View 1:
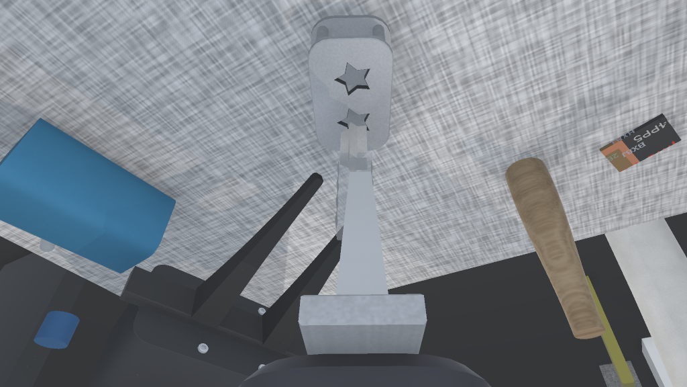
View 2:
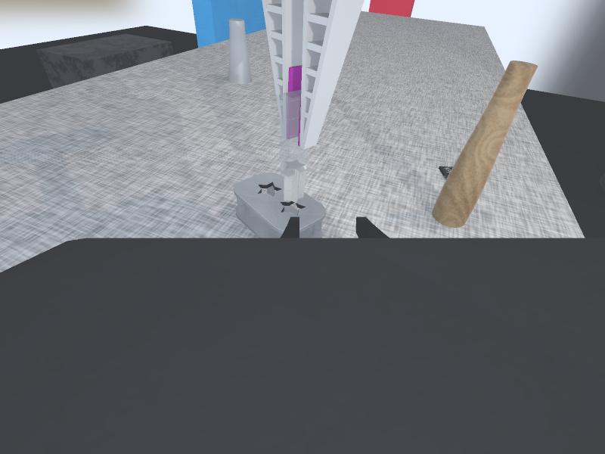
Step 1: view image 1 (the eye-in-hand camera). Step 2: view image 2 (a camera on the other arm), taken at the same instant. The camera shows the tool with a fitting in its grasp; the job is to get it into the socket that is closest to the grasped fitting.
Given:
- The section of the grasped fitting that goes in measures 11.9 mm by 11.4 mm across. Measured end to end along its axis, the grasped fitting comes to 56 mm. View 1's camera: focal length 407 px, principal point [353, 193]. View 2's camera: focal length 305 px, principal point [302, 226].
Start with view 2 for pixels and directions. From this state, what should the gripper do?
It's lined up and straight, so slide it straight in.
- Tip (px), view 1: [354, 132]
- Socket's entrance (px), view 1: [354, 122]
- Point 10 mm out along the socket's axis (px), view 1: [354, 136]
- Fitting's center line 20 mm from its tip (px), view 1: [355, 163]
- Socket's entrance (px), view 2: [292, 206]
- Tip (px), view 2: [292, 197]
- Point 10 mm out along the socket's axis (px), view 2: [292, 192]
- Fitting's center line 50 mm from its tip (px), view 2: [297, 107]
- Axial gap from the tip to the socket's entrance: 6.7 mm
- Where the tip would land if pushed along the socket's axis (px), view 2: [292, 206]
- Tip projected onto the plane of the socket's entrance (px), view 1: [354, 122]
